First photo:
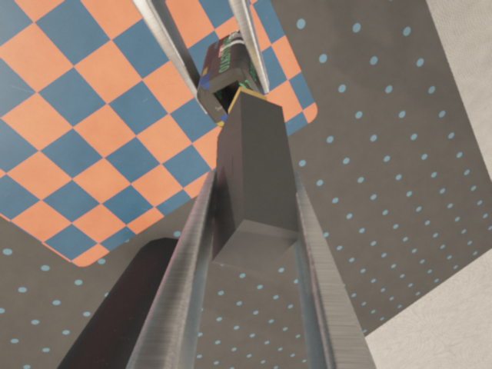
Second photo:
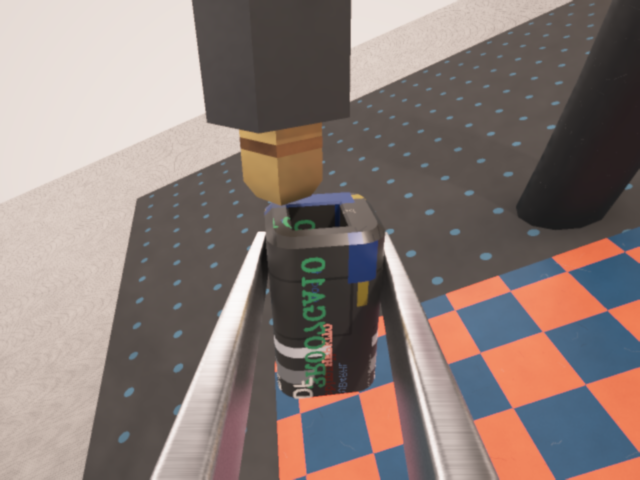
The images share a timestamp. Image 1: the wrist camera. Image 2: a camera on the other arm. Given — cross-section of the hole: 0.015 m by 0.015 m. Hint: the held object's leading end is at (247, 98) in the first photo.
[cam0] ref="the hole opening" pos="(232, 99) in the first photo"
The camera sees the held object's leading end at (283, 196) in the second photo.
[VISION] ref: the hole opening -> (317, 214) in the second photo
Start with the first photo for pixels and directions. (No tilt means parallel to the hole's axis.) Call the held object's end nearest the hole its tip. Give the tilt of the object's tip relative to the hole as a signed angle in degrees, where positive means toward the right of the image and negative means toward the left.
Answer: -2°
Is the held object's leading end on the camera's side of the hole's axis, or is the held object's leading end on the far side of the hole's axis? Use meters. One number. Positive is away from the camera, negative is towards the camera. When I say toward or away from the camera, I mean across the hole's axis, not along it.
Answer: -0.0042
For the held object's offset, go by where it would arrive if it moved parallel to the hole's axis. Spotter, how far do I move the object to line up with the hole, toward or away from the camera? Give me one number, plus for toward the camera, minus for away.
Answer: -4.2 mm
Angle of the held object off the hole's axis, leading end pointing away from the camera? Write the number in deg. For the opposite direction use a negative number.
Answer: -4
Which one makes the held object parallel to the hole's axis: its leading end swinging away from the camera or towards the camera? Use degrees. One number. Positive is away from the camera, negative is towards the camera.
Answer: 4
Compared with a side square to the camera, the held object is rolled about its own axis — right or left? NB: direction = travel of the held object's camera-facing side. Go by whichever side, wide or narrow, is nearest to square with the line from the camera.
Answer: Right
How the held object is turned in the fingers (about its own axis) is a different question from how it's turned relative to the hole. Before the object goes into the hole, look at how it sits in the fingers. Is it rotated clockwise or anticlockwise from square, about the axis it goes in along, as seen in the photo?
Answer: It's rotated clockwise from square.
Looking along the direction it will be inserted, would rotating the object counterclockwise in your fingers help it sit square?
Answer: Yes
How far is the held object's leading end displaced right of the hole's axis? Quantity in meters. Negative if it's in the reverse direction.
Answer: 0.0077
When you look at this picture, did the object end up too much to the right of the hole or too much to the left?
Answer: right
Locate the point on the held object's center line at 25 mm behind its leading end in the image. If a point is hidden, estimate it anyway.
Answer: (248, 129)
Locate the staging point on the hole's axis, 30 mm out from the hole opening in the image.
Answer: (229, 131)
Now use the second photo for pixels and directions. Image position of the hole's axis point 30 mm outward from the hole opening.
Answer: (315, 102)
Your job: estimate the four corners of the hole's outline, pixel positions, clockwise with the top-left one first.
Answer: (287, 205), (339, 201), (349, 225), (291, 229)
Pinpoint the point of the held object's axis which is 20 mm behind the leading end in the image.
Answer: (279, 119)
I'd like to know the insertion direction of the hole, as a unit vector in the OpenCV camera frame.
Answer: [0.01, 0.87, 0.49]
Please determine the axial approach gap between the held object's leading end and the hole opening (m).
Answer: 0.0058
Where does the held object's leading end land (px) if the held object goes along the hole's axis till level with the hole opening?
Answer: (285, 216)
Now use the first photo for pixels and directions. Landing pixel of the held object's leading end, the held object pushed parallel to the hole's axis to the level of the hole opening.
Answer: (247, 92)
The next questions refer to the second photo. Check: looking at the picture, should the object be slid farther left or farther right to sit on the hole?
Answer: Farther right
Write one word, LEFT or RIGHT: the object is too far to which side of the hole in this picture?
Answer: LEFT
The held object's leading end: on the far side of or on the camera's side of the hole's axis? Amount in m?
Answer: 0.0002 m to the camera's side
